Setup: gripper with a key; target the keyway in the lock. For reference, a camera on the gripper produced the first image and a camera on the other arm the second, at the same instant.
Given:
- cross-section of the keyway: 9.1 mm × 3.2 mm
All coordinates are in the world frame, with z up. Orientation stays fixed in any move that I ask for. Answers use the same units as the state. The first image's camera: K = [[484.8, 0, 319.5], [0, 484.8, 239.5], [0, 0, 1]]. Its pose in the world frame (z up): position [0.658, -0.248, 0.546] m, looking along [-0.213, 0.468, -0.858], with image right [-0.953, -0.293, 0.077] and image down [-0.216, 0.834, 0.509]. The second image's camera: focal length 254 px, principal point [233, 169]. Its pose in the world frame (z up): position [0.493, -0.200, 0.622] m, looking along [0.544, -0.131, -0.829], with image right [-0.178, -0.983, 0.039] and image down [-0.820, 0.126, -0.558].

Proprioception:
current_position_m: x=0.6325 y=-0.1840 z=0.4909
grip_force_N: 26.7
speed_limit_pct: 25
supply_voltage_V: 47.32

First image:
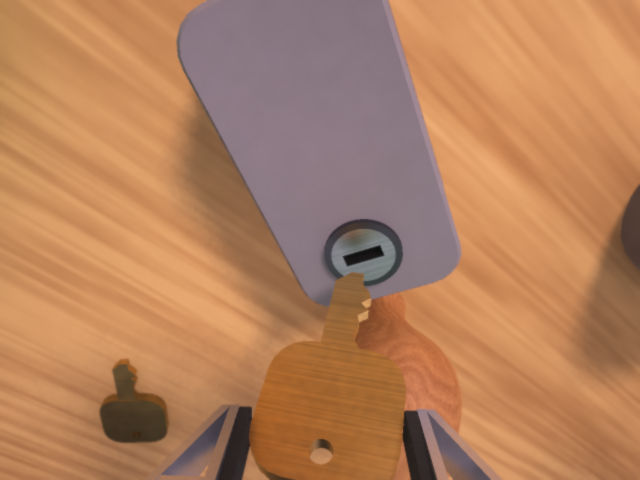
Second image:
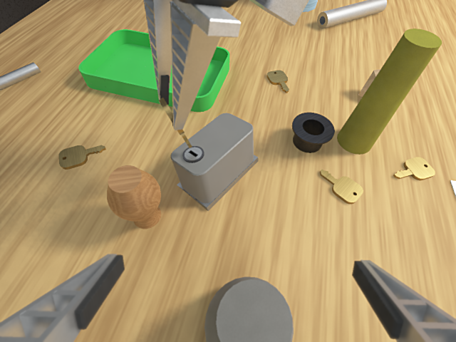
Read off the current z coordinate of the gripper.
0.4909 m
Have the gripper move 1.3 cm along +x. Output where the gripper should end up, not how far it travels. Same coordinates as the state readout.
x=0.6455 y=-0.1840 z=0.4909
